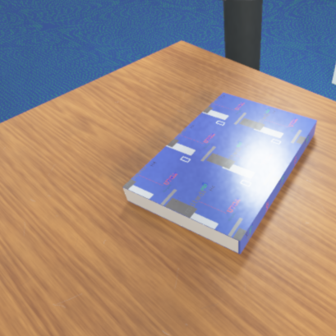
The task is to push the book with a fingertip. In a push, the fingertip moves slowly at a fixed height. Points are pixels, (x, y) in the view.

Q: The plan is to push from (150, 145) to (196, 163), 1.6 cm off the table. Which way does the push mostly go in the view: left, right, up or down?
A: right

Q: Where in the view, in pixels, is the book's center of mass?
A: (230, 157)

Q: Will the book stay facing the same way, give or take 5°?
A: No
